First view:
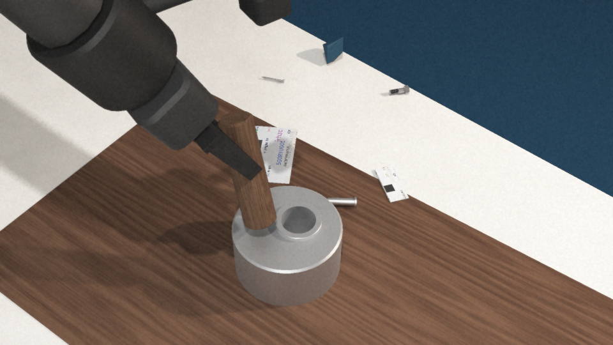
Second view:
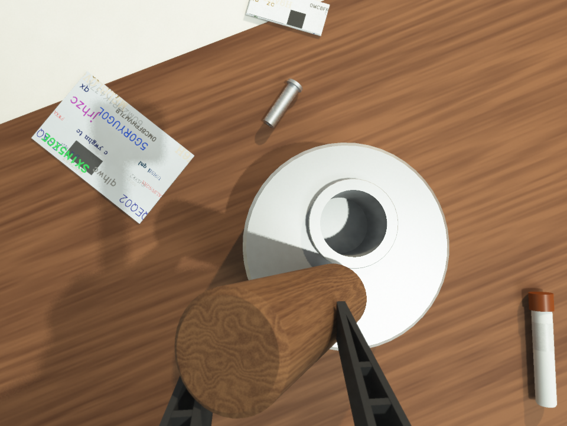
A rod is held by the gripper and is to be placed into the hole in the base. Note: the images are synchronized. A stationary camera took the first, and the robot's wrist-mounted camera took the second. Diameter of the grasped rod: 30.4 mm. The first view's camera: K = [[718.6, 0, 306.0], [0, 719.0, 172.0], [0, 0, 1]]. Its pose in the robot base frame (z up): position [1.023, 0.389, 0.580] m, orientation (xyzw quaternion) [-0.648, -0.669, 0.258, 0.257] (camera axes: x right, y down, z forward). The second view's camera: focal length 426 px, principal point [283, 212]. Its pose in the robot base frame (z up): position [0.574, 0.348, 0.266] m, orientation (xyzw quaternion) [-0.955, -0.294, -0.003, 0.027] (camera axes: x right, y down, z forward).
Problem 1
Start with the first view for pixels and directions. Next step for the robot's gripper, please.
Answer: Tilt the rod's rear end 10.0° to the right and 19.4° nearer to the camera, pivoting on its tip. Shift the rod 35 mm to the right and 8 mm further from the camera. Then push it straight in.
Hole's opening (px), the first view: [298, 219]
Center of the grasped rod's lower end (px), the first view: [260, 221]
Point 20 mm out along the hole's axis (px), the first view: [298, 205]
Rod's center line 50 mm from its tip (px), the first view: [248, 174]
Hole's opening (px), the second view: [353, 223]
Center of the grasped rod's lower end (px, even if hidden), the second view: [334, 296]
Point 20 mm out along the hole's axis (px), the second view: [362, 222]
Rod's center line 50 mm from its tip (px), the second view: [300, 314]
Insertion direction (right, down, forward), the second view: [-0.02, 0.05, 1.00]
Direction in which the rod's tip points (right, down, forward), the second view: [0.35, 0.06, 0.93]
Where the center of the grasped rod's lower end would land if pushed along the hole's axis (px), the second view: [331, 294]
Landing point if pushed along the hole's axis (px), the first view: [261, 227]

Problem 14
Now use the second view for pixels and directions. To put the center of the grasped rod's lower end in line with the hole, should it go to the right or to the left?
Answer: Right

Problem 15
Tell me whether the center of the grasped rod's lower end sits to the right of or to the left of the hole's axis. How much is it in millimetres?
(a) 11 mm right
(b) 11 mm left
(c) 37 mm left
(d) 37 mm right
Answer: b
